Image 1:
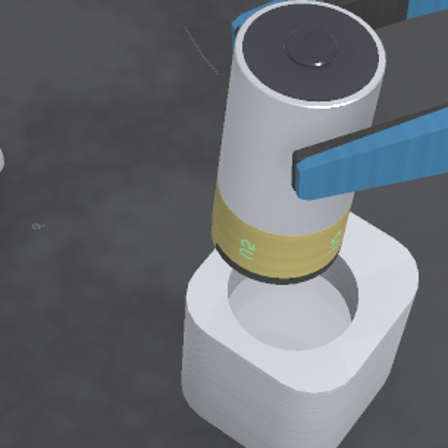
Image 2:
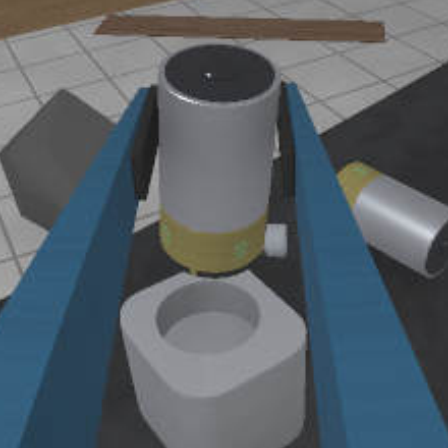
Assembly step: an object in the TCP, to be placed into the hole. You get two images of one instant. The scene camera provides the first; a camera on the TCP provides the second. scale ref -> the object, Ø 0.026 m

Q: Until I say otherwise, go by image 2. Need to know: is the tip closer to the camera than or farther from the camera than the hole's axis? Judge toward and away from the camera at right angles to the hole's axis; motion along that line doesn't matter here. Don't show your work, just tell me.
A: Farther
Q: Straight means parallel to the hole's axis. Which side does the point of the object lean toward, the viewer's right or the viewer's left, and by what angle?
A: The viewer's left, 4.8°
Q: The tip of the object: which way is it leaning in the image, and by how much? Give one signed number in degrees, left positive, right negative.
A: 4.8°
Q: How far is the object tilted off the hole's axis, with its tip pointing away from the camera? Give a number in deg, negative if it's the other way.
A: 4.7
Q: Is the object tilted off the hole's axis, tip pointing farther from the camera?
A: Yes
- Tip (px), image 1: [276, 233]
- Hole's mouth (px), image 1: [293, 292]
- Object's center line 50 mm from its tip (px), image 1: [310, 50]
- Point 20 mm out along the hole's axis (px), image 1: [302, 242]
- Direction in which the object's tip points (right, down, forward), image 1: [-0.06, 0.61, 0.79]
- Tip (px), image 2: [212, 241]
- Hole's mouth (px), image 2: [207, 316]
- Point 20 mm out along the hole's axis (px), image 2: [202, 260]
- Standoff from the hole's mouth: 22.0 mm
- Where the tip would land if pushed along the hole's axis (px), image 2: [217, 303]
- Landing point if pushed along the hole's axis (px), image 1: [267, 288]
